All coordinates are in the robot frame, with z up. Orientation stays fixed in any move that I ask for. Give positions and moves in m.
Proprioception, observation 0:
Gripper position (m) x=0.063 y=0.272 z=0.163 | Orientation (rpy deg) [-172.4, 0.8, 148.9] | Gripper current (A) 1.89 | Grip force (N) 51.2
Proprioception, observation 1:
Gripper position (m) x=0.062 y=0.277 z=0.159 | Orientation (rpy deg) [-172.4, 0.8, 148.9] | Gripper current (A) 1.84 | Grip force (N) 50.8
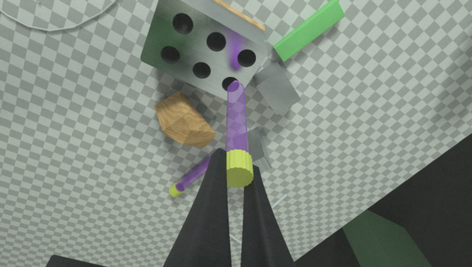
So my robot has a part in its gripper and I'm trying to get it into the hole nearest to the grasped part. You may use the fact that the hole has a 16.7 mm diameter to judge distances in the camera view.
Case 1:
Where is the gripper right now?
x=0.062 y=0.277 z=0.159
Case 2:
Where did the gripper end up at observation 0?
x=0.063 y=0.272 z=0.163
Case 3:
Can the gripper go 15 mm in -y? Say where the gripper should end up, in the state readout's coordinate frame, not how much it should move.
x=0.062 y=0.262 z=0.159
